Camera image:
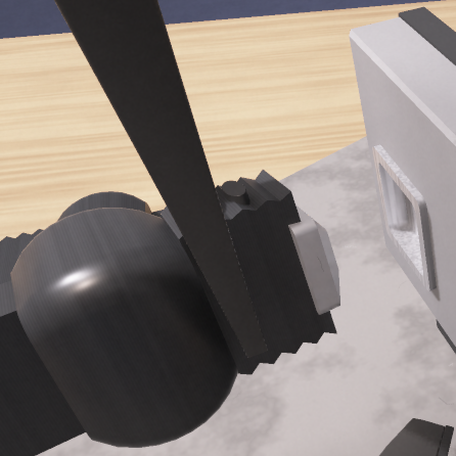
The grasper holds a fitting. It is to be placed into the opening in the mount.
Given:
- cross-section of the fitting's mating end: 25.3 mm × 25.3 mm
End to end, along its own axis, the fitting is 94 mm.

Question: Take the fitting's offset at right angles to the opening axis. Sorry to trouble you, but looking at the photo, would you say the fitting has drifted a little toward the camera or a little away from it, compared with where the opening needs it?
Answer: toward
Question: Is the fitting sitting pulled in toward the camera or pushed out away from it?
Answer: Pulled in toward the camera, 8.6 mm.
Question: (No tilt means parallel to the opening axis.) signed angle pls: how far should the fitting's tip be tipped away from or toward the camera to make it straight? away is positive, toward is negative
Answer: -6°
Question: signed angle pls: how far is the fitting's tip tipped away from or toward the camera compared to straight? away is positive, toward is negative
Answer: +6°
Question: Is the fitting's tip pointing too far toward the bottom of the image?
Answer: No
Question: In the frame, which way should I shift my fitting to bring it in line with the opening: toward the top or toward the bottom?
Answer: bottom
